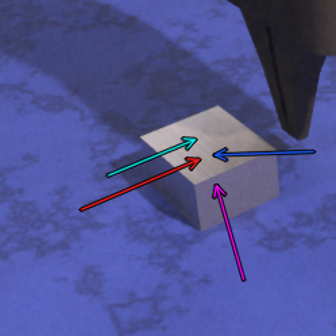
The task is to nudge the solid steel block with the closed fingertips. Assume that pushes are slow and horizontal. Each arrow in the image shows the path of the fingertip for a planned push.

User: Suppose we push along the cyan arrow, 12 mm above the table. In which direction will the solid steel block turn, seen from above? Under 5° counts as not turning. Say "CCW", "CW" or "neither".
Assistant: CW
